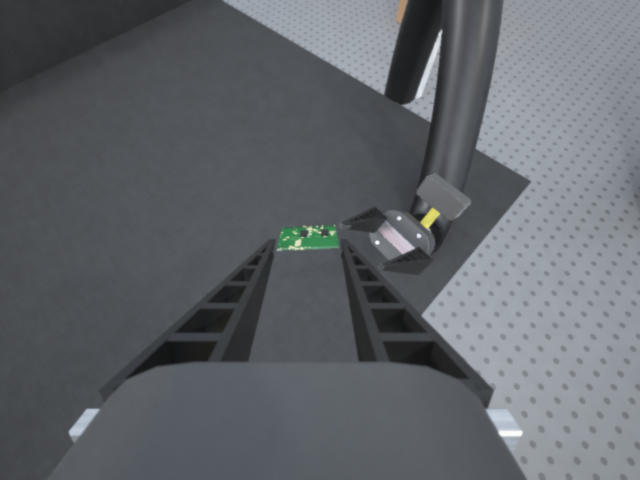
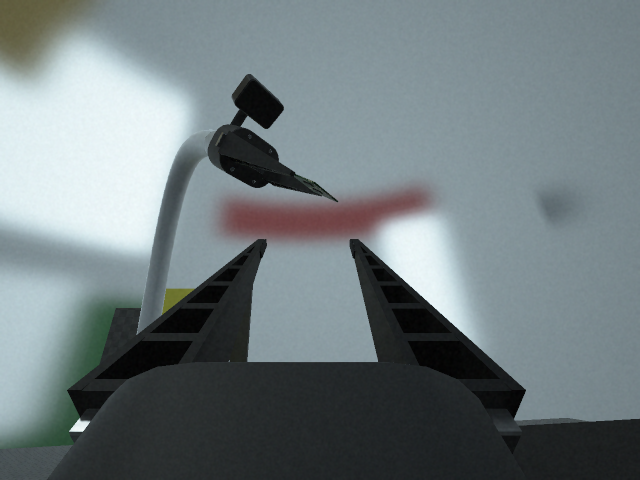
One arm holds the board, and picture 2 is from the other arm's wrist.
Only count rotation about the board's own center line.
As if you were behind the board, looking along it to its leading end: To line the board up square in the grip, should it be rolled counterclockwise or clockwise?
clockwise
